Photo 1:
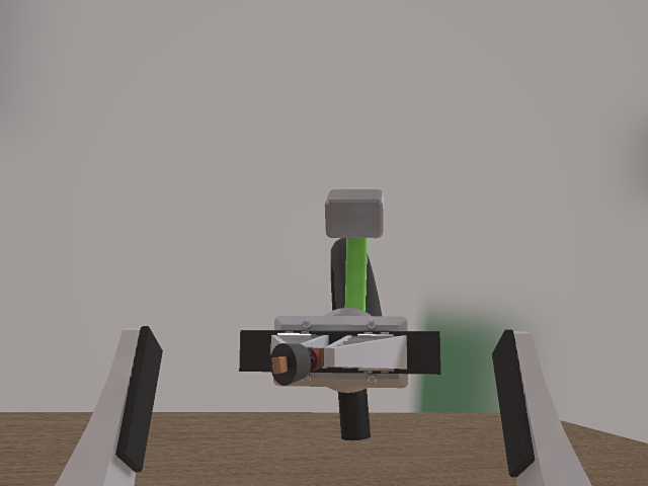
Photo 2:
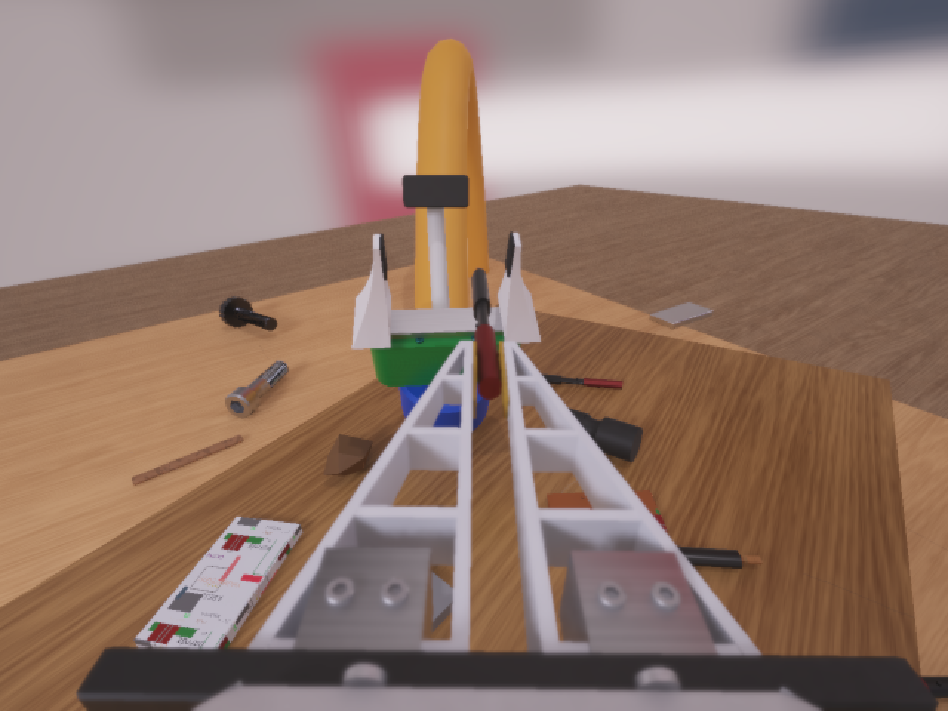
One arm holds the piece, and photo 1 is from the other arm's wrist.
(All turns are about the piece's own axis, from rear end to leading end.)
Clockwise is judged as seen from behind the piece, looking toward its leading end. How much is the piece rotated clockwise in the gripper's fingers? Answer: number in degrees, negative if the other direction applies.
7
